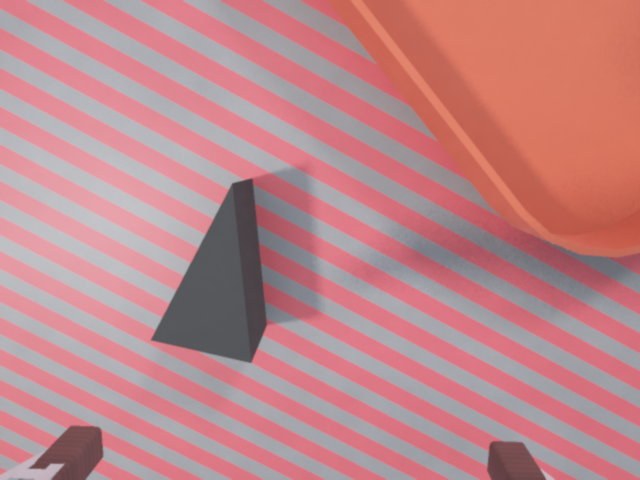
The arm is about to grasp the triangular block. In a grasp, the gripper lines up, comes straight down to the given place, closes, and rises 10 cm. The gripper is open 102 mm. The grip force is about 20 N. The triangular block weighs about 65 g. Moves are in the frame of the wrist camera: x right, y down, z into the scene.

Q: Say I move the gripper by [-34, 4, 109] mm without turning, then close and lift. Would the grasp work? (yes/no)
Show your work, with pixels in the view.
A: Open fingertips: [138, 354] and [338, 361]
Their height above the table: 11 mm
Way in: clear.
Between the pads: nothing. They close 10 mm to the side of it.
Answer: no
